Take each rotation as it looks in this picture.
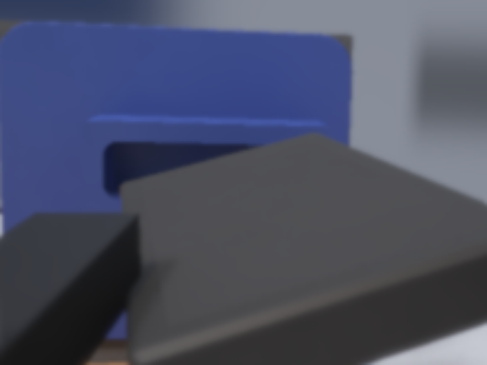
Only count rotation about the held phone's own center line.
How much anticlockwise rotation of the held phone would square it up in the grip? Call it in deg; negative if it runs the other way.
-14
